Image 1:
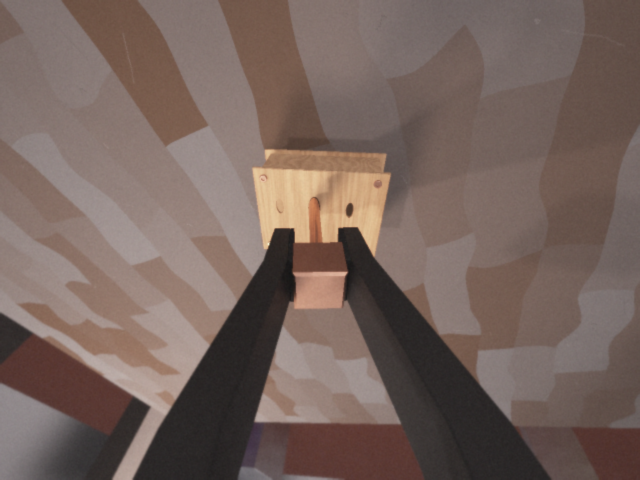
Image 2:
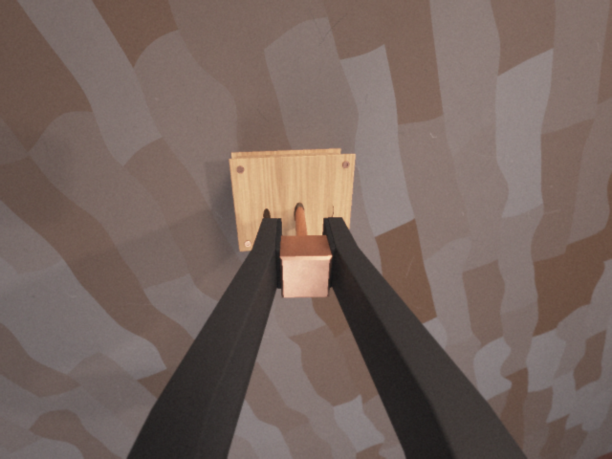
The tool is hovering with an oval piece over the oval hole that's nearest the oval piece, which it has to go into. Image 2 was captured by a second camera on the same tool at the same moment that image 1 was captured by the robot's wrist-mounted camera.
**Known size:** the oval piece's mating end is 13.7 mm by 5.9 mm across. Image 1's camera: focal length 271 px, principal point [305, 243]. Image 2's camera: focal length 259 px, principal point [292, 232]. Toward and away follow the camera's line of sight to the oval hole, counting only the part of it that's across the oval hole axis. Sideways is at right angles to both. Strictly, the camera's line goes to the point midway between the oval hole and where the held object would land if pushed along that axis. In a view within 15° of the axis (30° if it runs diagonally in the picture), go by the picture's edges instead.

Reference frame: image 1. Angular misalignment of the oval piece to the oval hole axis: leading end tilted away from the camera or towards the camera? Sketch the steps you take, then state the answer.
If it were straight, the oval piece would be seen about 32° from end-on
It's seen about 30° from end-on
Its tail end leans 32 - 30 = 2° towards the camera, so its leading end points away from the camera
Answer: away
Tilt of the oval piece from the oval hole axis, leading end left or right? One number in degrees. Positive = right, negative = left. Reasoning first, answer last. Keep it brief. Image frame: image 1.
Leading end at [313, 208]
50 mm back along its center line: [318, 271]
If it were straight, that would be at [299, 273]
The difference has a component of 18.1 px right
At about 2.49 px/mm, that's 18.1 / 2.49 = 7.3 mm
Its tail end leans asin(7.3 / 50) = 8° that way, so its leading end points left
Answer: -8
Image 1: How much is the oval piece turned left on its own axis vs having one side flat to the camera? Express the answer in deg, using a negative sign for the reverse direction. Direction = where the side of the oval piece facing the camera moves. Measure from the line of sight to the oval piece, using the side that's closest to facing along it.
-4
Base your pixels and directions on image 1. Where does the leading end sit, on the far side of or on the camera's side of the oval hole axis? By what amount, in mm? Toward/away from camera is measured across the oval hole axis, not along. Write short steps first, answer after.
Image 1: leading end at [313, 208], oval hole at [314, 208]
Image 2: leading end at [299, 217], oval hole at [299, 213]
Let g be the gap along the axis, d the offset away from image 1's camera, and s the offset to the right in image 1
s ≈ -0.2 mm
In image 1 it looks 0.2 mm out along the axis: 0.53 g + 0.85 d = 0.2
In image 2 it looks 1.9 mm out along the axis: 0.39 g - 0.74 d - 0.55 s = 1.9
Solving: g = 2.3 mm, d = -1.2 mm
Answer: camera's side, 1.2 mm
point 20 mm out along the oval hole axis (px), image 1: [309, 229]
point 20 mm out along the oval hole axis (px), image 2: [306, 226]
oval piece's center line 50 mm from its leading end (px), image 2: [304, 263]
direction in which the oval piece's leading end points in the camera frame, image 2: [-0.01, -0.44, 0.90]
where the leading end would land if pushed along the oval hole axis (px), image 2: [299, 215]
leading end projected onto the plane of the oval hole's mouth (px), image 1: [314, 206]
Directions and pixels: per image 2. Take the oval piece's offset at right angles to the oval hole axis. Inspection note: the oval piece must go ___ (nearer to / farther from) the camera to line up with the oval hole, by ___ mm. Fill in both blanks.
Nearer to, 1.1 mm
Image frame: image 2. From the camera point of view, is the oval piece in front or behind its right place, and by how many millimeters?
Behind, 1.1 mm
